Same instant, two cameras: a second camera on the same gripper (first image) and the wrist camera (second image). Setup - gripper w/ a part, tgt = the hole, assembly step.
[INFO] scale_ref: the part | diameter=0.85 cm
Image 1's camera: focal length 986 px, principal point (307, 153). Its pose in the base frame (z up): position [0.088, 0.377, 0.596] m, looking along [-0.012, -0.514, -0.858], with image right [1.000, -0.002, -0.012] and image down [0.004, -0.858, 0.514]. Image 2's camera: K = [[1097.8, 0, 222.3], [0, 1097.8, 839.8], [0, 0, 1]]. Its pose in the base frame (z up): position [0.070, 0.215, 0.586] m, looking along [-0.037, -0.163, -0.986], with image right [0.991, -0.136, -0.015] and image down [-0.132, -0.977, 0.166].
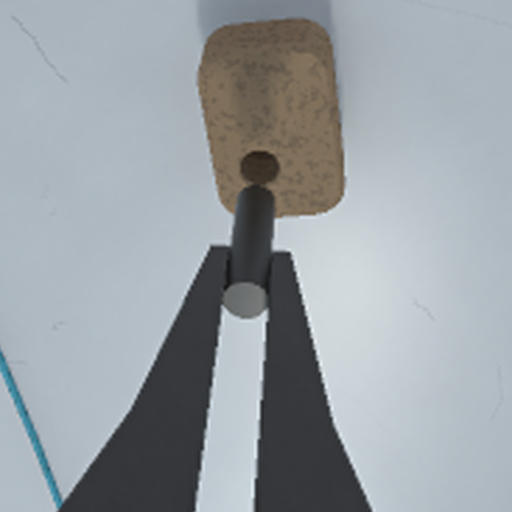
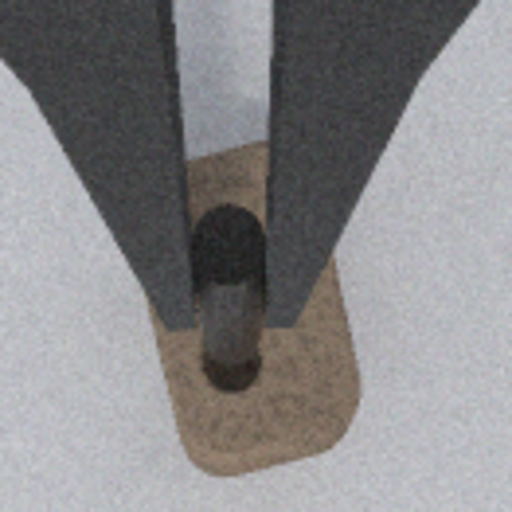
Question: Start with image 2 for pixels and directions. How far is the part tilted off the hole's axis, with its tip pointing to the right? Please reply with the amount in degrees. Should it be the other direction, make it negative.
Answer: 0.1
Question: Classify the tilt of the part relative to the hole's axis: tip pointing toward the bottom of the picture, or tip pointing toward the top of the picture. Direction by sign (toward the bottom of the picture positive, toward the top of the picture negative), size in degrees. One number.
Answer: 0.4
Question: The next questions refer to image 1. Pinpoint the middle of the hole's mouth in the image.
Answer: (259, 169)
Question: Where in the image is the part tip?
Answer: (256, 201)
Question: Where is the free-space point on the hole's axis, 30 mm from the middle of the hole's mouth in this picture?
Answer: (251, 248)
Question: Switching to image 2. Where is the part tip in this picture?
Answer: (231, 333)
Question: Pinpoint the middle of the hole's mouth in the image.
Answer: (232, 360)
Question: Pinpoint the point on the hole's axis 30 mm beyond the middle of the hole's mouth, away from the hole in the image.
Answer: (230, 298)
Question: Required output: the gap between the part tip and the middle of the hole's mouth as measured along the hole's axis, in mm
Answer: 13.6
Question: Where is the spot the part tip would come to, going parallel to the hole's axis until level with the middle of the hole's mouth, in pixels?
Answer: (232, 359)
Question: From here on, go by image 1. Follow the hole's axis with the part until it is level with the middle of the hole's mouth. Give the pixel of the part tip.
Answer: (259, 168)
